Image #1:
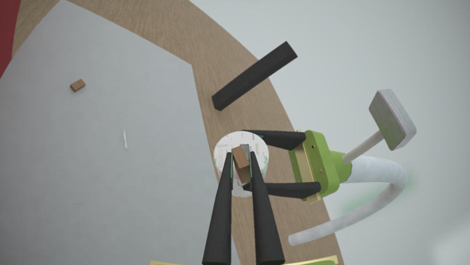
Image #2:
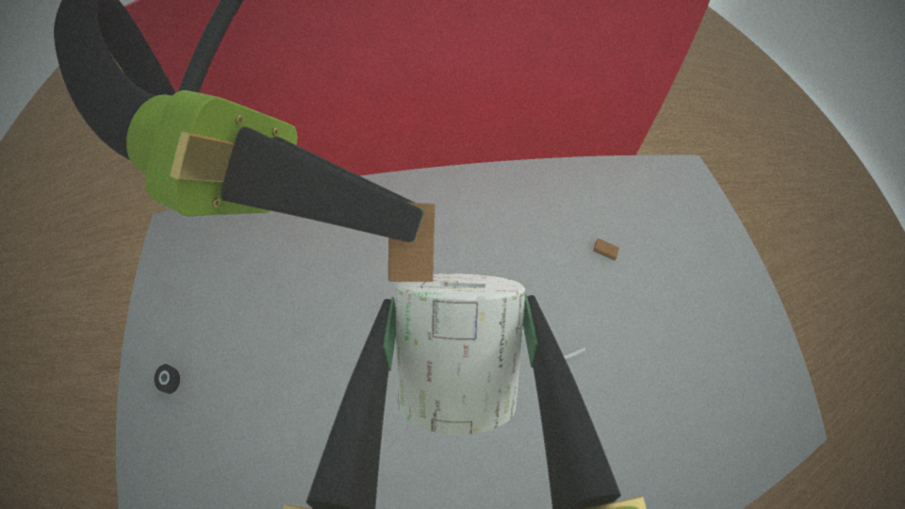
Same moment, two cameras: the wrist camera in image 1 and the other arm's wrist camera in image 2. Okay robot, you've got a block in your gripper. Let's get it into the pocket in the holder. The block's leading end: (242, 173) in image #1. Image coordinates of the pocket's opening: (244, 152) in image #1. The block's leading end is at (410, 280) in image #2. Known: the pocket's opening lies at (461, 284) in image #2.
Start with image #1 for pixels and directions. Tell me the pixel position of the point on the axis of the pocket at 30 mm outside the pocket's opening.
(244, 136)

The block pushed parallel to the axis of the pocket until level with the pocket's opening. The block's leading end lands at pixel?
(242, 173)

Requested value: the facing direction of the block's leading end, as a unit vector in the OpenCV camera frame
[0.09, 0.58, 0.81]

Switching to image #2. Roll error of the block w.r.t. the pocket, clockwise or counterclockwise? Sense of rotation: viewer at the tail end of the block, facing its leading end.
Counterclockwise

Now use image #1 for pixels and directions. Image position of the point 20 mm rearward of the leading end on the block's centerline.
(241, 164)

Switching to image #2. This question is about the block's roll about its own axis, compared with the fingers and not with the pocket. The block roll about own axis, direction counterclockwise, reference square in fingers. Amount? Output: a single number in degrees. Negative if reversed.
+20

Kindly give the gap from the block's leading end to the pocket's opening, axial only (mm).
0

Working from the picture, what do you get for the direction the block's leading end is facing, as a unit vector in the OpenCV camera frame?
[-0.03, 1.00, 0.07]

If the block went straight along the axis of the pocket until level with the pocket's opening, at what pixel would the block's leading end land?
(410, 281)

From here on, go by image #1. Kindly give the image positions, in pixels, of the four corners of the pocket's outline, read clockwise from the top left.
(239, 144), (249, 143), (250, 161), (240, 161)

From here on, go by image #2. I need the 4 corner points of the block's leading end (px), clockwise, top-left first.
(387, 279), (429, 279), (433, 281), (389, 282)

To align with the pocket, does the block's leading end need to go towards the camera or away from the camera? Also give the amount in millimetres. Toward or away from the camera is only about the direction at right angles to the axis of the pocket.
6 mm towards

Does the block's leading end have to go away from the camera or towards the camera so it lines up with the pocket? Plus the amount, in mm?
6 mm towards
